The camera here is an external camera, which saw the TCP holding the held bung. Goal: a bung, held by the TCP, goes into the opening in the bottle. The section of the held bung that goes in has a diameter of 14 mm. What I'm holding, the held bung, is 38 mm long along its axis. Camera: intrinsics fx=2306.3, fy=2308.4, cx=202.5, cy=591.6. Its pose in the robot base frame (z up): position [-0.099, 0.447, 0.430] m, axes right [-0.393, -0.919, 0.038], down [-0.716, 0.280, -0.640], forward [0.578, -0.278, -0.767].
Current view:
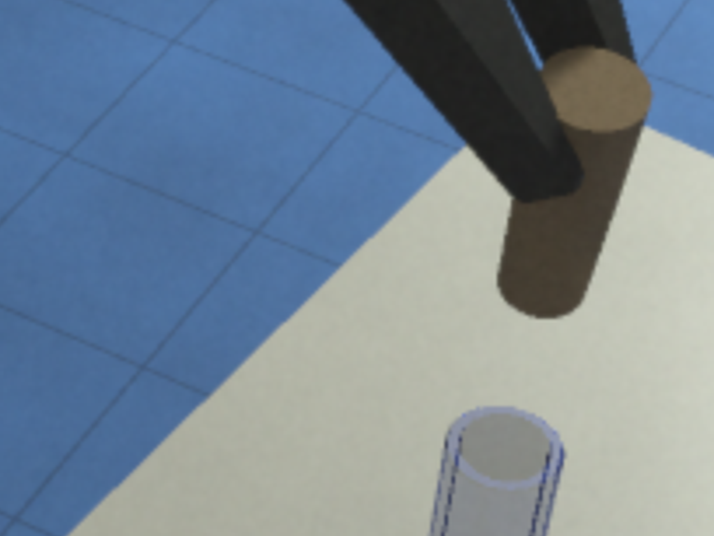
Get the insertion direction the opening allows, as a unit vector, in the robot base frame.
[0.00, 0.00, -1.00]
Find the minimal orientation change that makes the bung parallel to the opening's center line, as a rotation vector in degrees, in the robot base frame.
[2, 7, 0]
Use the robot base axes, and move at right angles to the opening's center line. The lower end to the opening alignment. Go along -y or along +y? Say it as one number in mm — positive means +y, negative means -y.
0.1
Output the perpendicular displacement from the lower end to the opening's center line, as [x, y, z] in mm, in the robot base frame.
[0.8, 0.1, 0.0]
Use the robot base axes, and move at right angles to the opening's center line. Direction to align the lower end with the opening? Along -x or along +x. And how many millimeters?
+x, 0.8 mm
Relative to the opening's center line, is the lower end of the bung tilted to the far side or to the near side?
far side
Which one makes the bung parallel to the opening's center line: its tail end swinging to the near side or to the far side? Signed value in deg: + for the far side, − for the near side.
6
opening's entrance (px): [505, 447]
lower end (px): [541, 284]
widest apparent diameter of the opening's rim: 94 px
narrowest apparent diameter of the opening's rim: 67 px
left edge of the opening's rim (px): [459, 438]
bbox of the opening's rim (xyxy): [458, 413, 551, 481]
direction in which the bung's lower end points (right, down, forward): [-0.05, 0.54, 0.84]
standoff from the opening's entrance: 34.2 mm
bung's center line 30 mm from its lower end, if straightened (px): [575, 114]
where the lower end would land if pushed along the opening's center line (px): [507, 450]
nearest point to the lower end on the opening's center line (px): [538, 280]
